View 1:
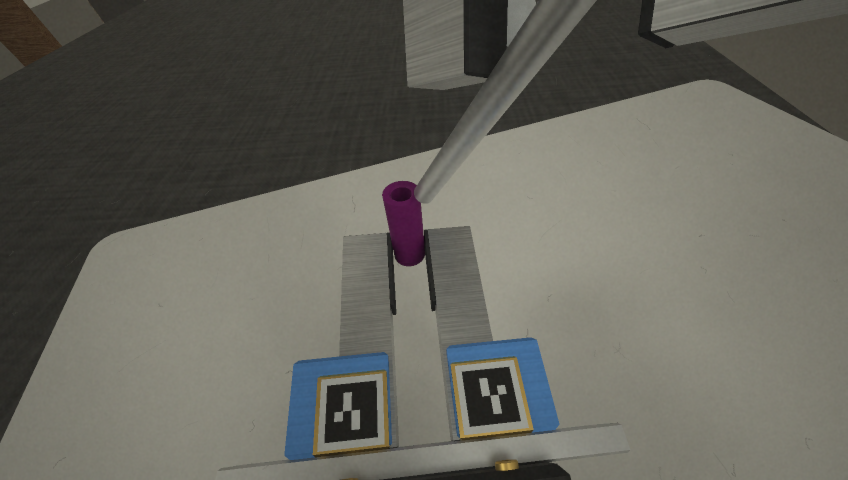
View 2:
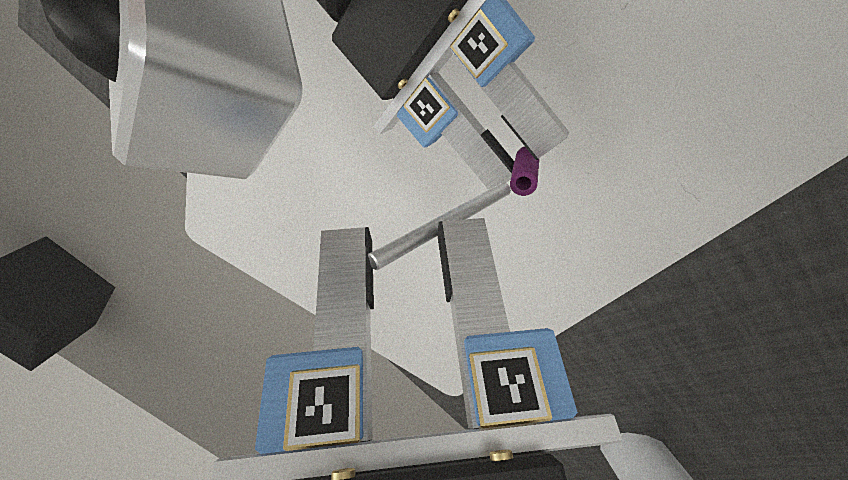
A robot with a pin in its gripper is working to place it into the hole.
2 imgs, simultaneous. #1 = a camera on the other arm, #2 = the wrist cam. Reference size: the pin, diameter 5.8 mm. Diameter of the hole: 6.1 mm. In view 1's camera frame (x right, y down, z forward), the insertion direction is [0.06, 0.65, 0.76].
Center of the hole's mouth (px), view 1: (401, 192)
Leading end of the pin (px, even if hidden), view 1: (423, 194)
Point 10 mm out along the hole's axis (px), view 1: (396, 163)
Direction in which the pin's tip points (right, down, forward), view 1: [-0.32, 0.31, 0.89]
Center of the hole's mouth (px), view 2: (523, 184)
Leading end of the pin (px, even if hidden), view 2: (505, 188)
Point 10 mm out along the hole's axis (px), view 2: (521, 196)
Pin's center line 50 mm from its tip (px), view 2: (413, 239)
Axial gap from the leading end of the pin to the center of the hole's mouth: 1.5 mm
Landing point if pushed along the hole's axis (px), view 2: (505, 187)
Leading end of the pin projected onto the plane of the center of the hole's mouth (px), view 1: (423, 198)
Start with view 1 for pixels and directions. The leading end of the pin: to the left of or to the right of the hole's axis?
Right
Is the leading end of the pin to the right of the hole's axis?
Yes
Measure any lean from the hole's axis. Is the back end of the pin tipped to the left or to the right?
right
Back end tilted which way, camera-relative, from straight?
Toward the camera.
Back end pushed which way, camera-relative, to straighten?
Away from the camera.
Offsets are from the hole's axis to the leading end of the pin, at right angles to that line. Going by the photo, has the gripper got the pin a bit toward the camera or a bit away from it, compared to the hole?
A bit toward the camera, 3.5 mm.
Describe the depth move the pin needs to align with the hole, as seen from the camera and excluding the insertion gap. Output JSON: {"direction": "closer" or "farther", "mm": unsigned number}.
{"direction": "farther", "mm": 3.5}
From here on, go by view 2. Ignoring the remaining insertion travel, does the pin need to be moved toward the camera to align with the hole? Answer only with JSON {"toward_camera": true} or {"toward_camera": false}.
{"toward_camera": true}
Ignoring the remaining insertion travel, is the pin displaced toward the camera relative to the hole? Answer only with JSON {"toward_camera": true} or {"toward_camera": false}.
{"toward_camera": false}
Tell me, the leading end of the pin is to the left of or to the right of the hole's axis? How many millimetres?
Left, 6.7 mm
